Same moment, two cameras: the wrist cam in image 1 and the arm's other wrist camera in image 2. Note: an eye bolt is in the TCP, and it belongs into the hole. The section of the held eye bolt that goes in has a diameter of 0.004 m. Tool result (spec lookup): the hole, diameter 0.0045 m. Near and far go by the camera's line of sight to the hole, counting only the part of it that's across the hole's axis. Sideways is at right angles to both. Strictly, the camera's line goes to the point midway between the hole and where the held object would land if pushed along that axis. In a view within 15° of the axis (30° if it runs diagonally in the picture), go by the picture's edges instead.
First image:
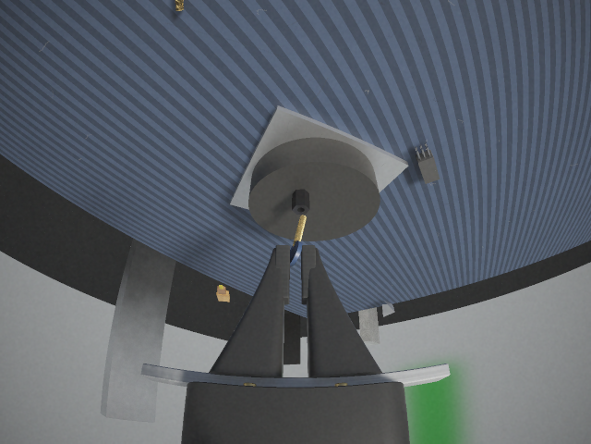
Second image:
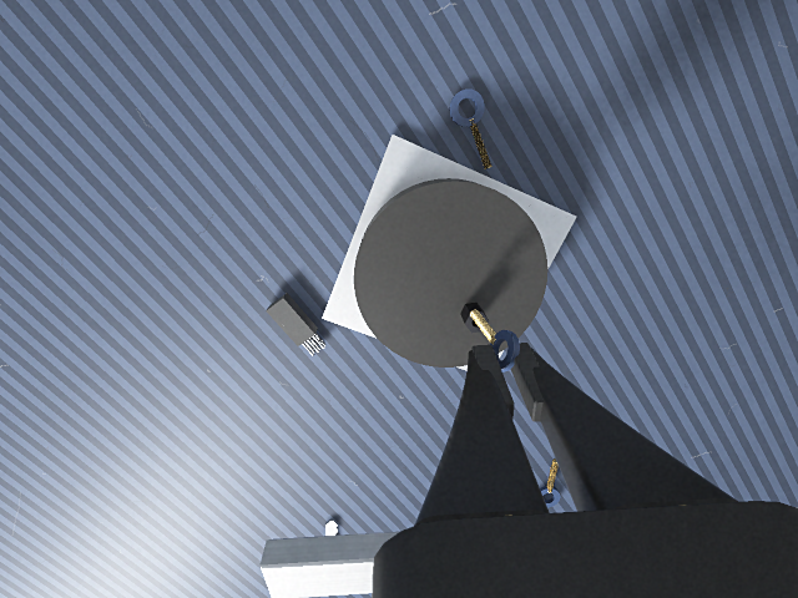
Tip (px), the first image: (303, 217)
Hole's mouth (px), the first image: (300, 210)
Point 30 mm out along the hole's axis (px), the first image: (301, 255)
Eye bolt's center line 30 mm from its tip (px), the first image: (293, 257)
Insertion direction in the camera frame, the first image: [0.00, -0.84, 0.55]
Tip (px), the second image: (474, 313)
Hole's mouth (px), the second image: (477, 322)
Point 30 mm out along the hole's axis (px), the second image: (493, 355)
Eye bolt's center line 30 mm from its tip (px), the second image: (505, 354)
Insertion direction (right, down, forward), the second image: [-0.03, -0.32, 0.95]
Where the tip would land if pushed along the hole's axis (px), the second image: (473, 311)
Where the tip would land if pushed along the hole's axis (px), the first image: (303, 214)
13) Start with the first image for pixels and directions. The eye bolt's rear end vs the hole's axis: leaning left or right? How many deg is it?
Left, 11°
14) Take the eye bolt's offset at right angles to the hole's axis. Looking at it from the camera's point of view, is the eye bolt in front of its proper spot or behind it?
behind
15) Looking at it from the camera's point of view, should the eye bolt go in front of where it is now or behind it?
front
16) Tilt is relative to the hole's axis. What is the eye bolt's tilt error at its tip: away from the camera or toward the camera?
The tip is off by 9° away from the camera.
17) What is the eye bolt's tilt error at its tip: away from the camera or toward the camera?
The tip is off by 9° away from the camera.
